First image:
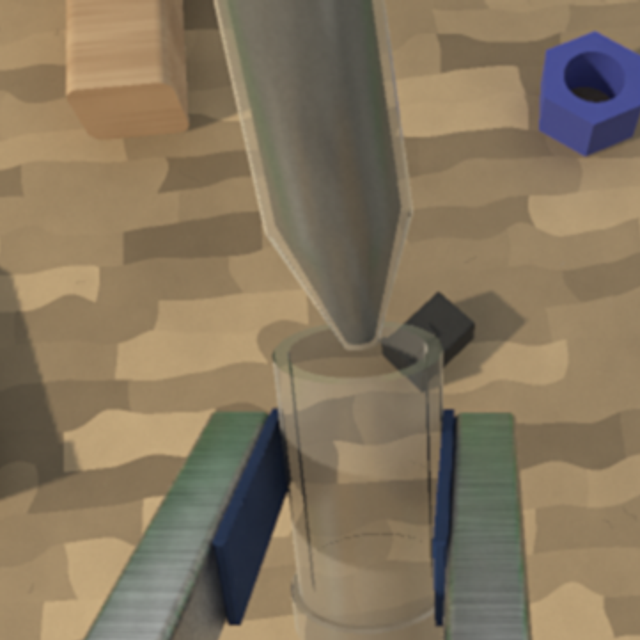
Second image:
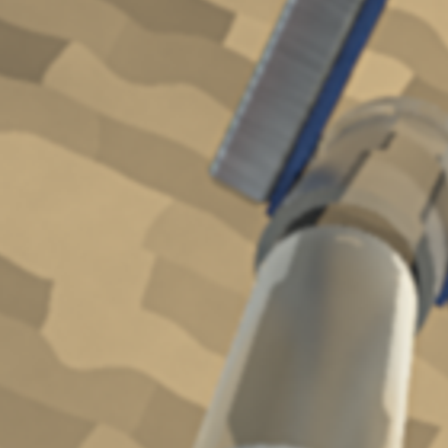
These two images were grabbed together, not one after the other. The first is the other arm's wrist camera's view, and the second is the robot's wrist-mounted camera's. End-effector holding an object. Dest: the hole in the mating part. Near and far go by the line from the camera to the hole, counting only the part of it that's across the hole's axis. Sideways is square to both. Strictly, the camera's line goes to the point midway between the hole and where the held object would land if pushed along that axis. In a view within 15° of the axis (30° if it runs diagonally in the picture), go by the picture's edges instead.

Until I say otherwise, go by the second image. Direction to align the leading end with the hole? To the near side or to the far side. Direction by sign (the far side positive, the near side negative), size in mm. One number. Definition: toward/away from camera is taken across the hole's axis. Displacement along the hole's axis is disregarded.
4.5
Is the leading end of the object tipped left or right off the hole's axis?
left
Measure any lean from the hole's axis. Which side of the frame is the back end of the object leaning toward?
Right
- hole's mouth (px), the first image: (358, 349)
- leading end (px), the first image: (361, 343)
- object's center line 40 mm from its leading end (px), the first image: (313, 75)
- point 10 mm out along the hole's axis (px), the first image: (354, 291)
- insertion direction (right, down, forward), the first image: [0.00, 0.89, 0.46]
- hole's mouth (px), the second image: (344, 277)
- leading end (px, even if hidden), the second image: (346, 253)
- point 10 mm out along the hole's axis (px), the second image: (332, 299)
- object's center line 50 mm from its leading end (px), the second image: (313, 395)
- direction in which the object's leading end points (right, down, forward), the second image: [0.01, -0.47, 0.88]
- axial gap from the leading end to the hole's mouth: 2.9 mm
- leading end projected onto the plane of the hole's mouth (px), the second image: (350, 247)
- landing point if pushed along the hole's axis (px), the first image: (362, 360)
